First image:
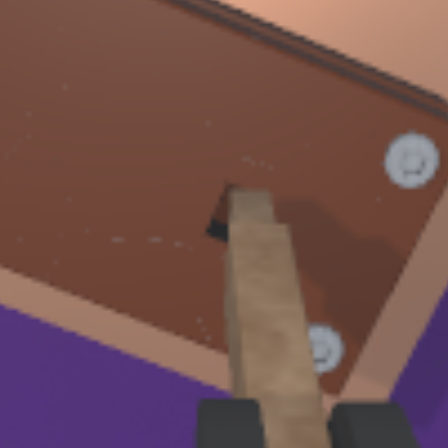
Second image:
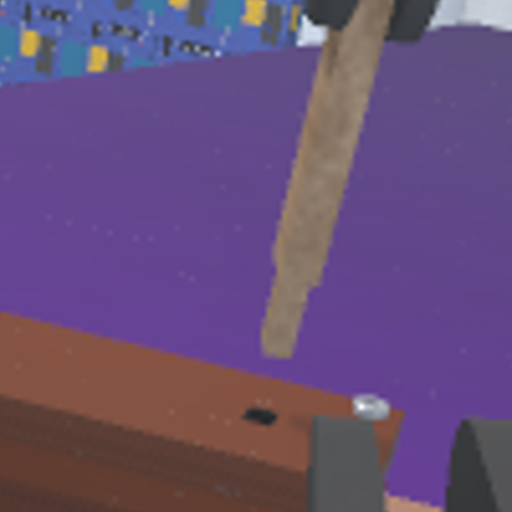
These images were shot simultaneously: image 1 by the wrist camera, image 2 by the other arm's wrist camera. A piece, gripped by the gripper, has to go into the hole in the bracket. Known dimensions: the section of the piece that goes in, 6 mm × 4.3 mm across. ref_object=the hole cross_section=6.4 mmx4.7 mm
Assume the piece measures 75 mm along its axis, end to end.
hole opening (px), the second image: [260, 416]

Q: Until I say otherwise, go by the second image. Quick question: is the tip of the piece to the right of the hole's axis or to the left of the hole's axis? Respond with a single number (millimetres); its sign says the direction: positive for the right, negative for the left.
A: 0.2
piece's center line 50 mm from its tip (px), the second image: [355, 33]

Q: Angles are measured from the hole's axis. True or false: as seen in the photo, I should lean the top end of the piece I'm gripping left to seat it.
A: True

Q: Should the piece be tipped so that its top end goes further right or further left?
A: left
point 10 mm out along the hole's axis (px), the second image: [271, 357]
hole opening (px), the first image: [235, 216]
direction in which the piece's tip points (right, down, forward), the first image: [0.01, -0.57, 0.82]
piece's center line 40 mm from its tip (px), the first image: [273, 398]

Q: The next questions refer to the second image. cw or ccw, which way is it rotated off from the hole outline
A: ccw
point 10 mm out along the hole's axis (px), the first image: [238, 240]

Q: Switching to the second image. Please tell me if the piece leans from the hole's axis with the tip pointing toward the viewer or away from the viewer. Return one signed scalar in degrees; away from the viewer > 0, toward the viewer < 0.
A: 7

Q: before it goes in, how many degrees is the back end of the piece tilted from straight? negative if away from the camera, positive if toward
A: +7°
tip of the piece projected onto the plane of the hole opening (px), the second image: [263, 409]
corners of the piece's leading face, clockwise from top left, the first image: [230, 188], [269, 189], [265, 239], [228, 238]
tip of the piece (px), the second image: [275, 348]

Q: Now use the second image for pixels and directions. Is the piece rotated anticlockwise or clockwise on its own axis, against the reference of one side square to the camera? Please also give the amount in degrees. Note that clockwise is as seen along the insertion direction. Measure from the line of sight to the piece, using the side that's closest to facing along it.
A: Can't tell exactly from this view: probably between 7° anticlockwise and 71° anticlockwise. I'd look again from closer, or from another side.
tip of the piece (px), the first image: [248, 214]

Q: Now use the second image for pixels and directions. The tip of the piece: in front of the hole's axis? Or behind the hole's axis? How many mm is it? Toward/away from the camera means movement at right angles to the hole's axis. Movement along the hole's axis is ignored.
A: behind, 3.3 mm

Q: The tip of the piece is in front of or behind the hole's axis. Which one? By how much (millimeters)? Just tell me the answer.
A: behind, 3.3 mm
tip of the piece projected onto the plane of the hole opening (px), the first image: [244, 190]

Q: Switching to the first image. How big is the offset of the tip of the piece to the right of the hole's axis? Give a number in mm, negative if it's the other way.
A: 1.5

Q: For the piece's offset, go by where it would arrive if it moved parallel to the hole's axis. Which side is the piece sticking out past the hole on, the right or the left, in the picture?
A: right
